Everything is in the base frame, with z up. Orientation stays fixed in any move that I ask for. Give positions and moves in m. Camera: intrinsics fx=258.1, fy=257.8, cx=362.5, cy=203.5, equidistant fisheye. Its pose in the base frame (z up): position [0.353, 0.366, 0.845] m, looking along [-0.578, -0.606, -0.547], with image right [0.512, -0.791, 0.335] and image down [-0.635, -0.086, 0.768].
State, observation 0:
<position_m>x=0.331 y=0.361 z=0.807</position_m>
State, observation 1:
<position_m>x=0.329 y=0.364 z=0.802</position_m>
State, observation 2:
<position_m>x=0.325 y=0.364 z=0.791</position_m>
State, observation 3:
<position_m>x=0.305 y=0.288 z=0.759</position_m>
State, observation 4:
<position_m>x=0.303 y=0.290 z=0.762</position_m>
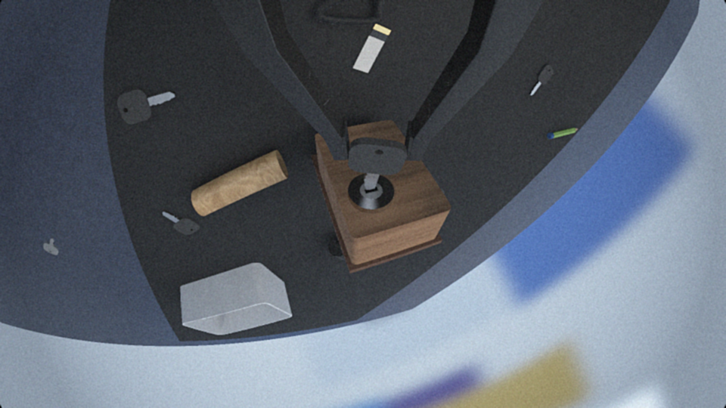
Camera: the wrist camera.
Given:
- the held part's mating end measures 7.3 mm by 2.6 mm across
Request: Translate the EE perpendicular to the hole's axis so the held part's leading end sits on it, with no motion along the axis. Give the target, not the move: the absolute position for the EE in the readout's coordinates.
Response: x=0.304 y=0.288 z=0.762
